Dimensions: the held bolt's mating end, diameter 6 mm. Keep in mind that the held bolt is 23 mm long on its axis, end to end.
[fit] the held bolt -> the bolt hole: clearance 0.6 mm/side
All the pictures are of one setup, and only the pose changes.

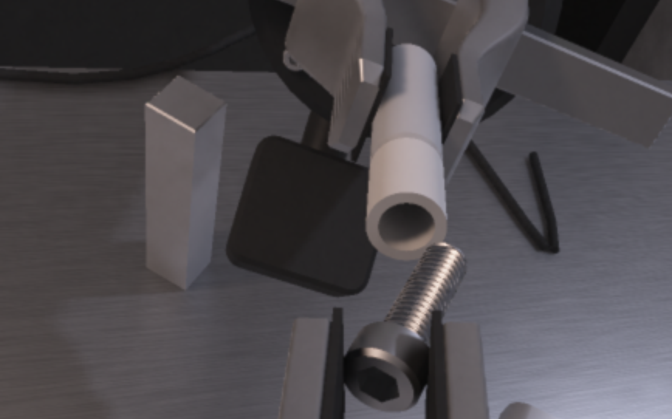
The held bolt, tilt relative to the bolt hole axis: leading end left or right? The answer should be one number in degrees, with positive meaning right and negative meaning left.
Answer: 20
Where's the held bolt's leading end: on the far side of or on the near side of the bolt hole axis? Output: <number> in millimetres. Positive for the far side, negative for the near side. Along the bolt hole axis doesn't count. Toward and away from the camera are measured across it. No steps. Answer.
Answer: 3
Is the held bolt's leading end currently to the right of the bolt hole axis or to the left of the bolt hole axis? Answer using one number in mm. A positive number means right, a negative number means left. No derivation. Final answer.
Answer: 5
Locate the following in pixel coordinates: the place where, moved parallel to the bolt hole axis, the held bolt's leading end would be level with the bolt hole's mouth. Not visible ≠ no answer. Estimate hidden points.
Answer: [444, 247]

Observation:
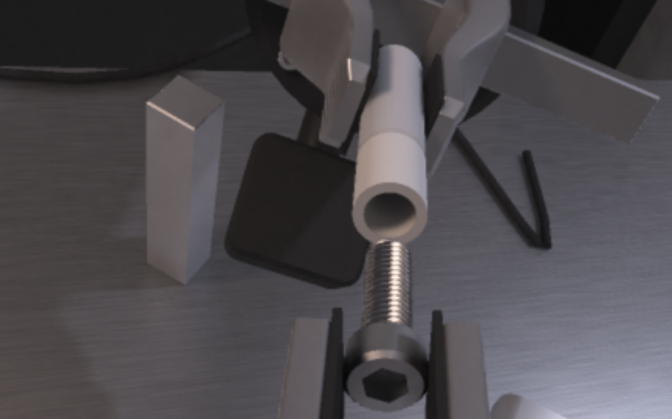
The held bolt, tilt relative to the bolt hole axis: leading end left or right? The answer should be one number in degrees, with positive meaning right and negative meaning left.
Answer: 0
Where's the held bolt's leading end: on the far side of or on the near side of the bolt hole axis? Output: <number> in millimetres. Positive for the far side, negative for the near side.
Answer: 0
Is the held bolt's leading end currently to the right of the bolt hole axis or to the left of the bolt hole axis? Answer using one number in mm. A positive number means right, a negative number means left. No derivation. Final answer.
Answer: 0
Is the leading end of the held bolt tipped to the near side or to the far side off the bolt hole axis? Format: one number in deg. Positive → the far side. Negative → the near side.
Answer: 0
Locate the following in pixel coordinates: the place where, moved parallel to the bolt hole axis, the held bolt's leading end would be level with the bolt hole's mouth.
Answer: [389, 215]

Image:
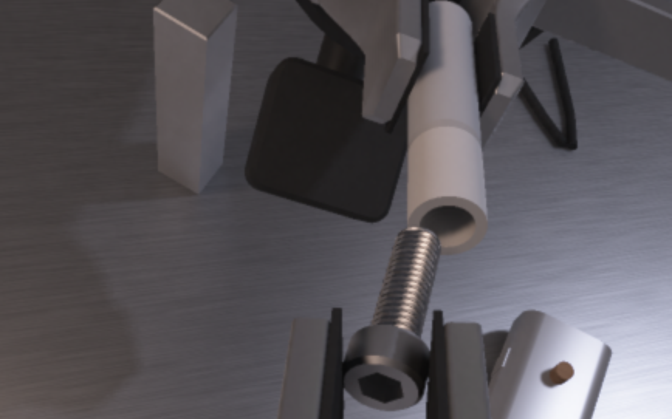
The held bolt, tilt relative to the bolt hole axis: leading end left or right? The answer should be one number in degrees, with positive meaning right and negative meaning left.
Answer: 10
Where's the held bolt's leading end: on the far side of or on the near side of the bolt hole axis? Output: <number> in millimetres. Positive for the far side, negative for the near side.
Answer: 0
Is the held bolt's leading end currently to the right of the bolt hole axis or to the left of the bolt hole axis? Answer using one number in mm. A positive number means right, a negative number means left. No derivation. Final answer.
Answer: -4
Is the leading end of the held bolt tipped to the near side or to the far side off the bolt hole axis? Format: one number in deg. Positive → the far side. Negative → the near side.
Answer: 3
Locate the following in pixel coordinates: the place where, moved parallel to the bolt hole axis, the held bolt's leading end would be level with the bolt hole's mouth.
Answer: [418, 226]

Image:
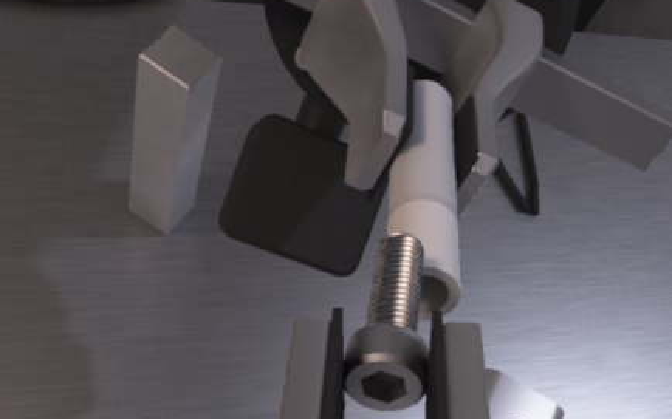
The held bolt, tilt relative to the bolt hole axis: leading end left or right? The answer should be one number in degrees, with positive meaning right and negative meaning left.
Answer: 4
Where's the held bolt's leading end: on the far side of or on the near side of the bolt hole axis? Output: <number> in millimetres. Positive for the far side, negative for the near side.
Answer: -8
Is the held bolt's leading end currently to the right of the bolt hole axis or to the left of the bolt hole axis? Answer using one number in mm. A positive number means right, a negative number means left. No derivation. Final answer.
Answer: -3
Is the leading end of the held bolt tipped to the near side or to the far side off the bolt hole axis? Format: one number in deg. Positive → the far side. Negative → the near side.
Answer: 3
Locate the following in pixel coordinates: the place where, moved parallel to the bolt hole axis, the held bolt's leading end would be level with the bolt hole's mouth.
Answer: [401, 246]
